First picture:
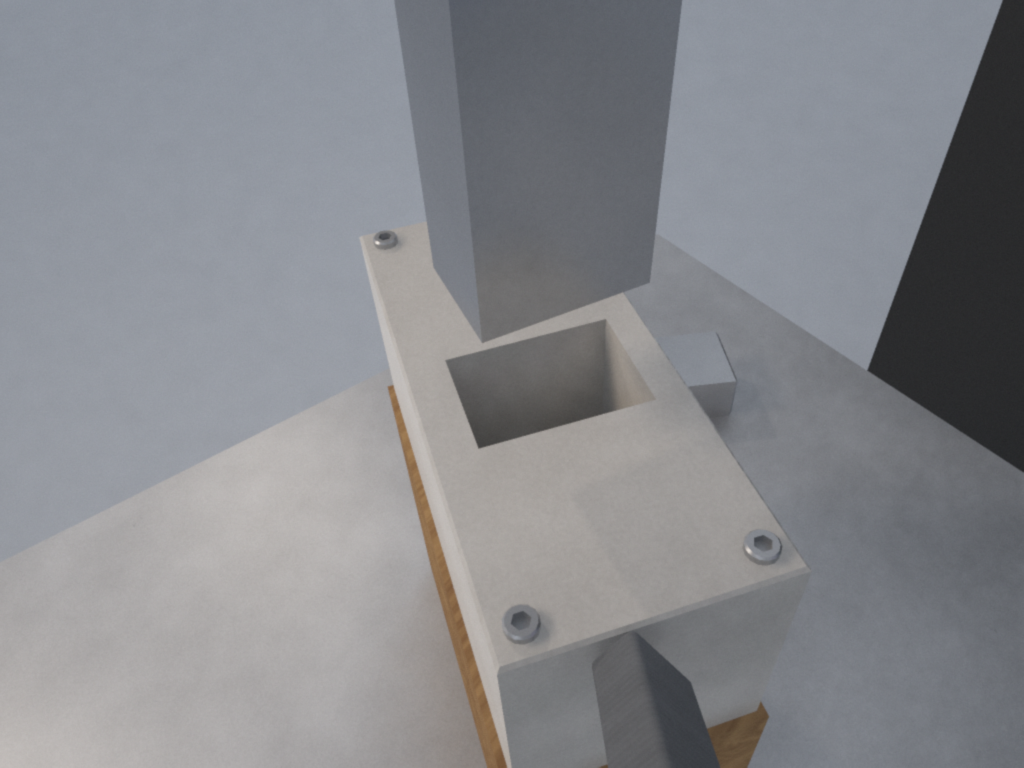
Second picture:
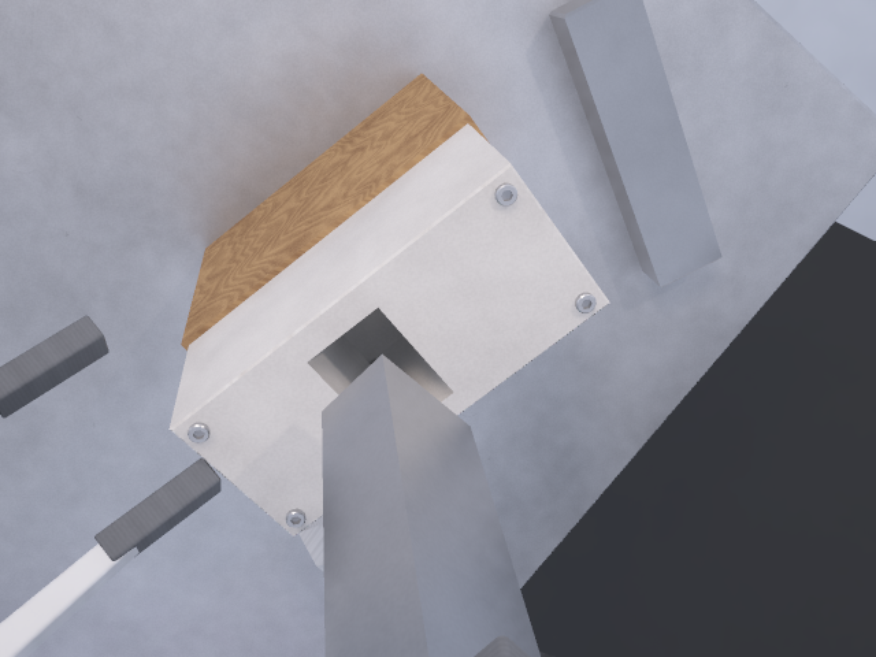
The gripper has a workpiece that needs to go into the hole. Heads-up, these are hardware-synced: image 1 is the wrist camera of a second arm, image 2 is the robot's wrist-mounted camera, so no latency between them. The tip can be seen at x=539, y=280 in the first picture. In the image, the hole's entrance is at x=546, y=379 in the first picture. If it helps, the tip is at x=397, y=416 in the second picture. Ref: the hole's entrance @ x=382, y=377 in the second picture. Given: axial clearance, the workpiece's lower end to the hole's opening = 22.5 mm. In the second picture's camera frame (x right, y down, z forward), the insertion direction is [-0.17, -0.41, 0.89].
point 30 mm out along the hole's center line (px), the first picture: x=542, y=249
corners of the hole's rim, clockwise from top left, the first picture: x=445, y=360, x=606, y=318, x=656, y=399, x=478, y=448
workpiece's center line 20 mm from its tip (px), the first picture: x=537, y=180
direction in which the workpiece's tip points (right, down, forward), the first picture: [0.04, 0.67, 0.74]
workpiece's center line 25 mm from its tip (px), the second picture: x=407, y=477
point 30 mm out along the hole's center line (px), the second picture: x=396, y=436
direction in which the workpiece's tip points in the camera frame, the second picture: [-0.13, -0.44, 0.89]
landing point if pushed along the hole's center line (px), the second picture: x=386, y=374
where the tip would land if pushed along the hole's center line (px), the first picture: x=543, y=373

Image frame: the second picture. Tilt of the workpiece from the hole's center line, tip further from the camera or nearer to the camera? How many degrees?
1° nearer

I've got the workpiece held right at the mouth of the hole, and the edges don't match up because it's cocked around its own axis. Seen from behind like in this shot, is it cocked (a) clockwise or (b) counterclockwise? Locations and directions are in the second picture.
b

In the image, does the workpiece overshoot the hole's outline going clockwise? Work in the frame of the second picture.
No.

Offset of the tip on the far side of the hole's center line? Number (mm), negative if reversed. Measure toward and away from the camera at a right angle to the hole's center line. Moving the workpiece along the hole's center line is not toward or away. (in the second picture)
-0.8

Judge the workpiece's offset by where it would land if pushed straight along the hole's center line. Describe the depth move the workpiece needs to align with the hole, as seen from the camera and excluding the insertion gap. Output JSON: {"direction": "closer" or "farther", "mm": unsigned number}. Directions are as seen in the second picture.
{"direction": "farther", "mm": 0.8}

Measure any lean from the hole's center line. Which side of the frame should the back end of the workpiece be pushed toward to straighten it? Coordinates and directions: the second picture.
Right

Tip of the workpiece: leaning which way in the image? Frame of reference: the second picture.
Right

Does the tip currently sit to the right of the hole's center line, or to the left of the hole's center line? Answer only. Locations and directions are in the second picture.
right

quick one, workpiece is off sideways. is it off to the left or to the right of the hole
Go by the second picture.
to the right

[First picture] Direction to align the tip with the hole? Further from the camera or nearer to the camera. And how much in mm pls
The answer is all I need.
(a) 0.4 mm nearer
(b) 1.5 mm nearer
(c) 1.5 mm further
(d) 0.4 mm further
b

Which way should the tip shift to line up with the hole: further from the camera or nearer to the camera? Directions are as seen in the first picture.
nearer
